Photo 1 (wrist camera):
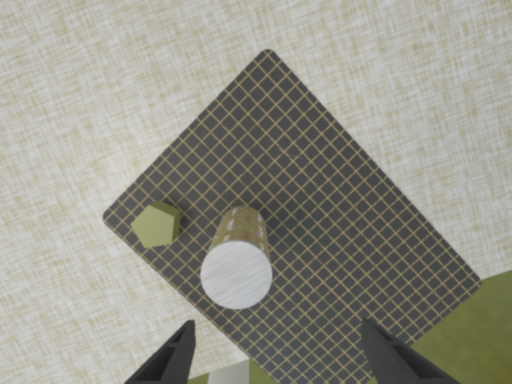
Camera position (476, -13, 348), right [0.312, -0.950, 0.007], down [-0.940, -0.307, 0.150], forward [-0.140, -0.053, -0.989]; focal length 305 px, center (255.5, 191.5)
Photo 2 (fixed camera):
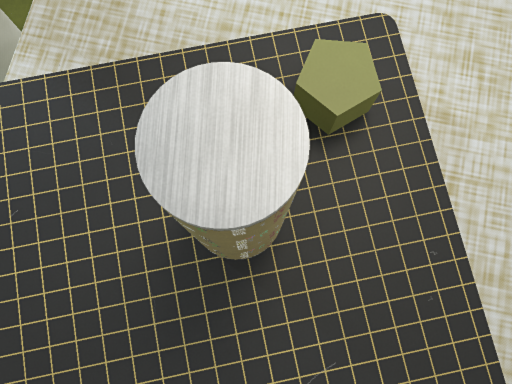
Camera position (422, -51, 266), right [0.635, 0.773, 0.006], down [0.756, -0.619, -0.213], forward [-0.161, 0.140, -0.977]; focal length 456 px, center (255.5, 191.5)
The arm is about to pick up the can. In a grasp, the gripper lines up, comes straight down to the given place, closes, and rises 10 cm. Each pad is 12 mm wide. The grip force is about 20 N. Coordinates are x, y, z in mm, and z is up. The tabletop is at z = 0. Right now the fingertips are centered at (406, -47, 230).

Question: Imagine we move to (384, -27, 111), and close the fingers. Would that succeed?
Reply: Yes

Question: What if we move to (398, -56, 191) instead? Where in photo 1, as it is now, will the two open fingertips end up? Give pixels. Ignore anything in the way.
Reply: (221, 306) and (348, 305)

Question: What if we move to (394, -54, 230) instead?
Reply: (202, 361) and (366, 360)
